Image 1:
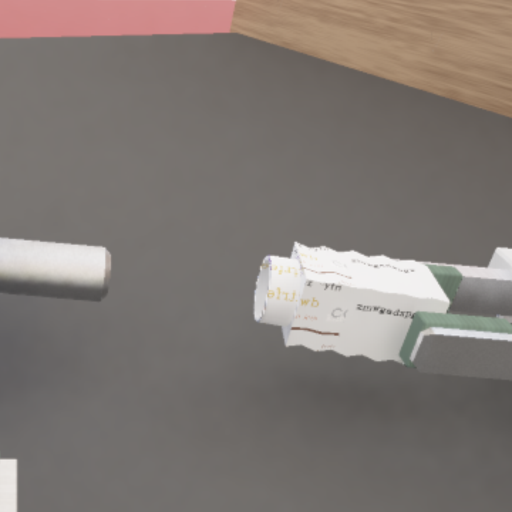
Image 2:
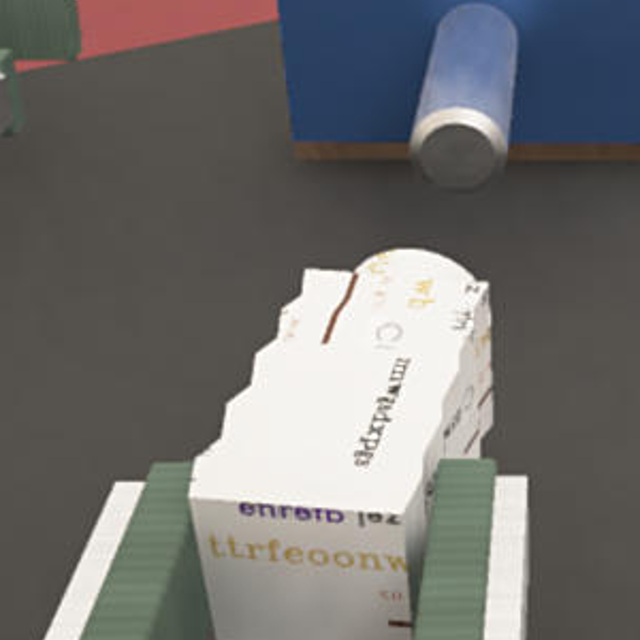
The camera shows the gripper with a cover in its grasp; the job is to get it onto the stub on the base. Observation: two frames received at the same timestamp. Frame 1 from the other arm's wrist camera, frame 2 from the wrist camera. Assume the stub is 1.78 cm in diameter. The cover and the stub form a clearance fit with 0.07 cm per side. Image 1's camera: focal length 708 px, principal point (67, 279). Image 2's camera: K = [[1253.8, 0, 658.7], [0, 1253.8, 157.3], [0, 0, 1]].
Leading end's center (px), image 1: (262, 288)
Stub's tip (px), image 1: (108, 275)
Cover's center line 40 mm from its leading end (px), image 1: (387, 308)
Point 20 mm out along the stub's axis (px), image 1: (169, 280)
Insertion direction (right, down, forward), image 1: [-1.00, -0.09, -0.04]
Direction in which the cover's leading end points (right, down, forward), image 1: [-0.98, -0.16, 0.08]
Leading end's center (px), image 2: (417, 310)
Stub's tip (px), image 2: (457, 156)
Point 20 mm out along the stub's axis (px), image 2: (448, 212)
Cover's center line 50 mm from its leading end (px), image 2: (310, 570)
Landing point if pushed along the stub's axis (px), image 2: (447, 150)
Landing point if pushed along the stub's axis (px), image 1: (108, 274)
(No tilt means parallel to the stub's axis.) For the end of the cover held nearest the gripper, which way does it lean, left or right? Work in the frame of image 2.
left
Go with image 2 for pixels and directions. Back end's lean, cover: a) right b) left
b
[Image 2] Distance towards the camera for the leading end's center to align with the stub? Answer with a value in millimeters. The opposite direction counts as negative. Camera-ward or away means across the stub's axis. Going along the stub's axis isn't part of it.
-1
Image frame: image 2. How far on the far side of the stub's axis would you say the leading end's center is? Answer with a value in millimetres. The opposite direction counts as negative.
-1
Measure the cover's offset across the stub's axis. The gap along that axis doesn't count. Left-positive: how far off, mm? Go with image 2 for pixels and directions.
2 mm
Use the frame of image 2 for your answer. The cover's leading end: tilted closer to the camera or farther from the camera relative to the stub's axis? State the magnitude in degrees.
Closer, 2°
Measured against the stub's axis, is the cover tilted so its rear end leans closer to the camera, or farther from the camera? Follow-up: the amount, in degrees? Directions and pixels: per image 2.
Farther, 2°
